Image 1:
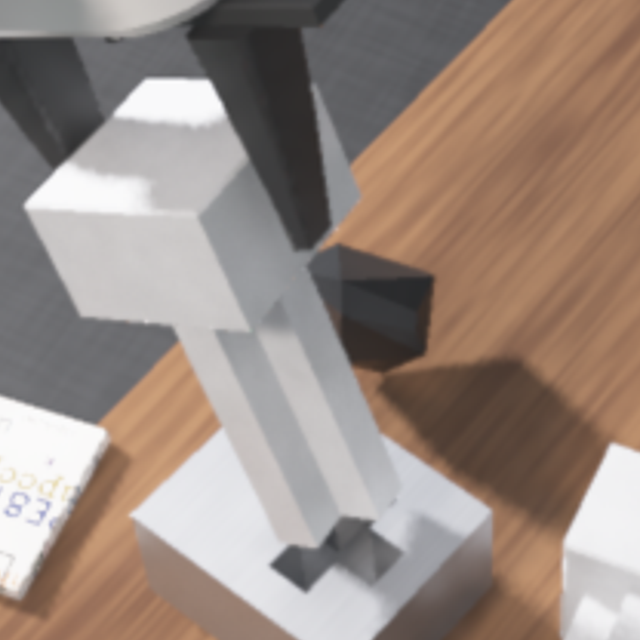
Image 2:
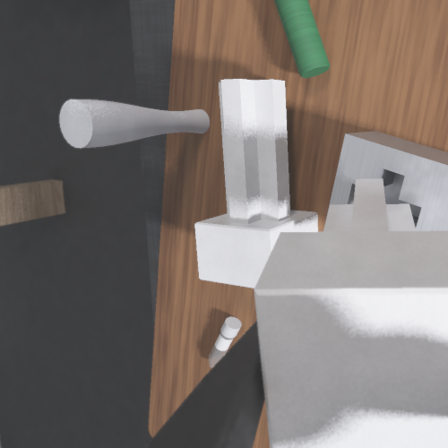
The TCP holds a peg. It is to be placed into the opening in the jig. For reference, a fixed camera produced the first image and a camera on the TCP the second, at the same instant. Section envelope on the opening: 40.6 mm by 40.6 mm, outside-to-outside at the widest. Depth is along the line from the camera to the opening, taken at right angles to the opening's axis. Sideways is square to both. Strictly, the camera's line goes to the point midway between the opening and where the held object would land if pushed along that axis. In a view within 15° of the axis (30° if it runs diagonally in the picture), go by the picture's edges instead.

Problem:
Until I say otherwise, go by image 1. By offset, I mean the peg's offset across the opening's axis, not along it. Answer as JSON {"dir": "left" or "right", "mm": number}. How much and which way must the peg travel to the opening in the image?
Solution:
{"dir": "left", "mm": 1.0}
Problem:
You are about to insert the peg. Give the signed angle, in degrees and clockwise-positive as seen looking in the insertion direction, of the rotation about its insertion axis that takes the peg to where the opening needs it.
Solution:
+13°
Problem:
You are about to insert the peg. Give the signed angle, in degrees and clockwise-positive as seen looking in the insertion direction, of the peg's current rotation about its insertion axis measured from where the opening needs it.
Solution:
-13°
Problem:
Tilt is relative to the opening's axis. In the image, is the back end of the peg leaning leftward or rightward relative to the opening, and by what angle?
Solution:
Leftward, 14°
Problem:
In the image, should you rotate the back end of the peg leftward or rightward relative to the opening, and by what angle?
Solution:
Rightward, 14°
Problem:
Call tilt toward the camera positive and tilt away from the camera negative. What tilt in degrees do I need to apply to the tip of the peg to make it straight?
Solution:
-20°
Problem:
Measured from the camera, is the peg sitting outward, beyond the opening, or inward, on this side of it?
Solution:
Outward
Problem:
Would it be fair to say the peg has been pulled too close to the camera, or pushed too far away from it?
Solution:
pushed
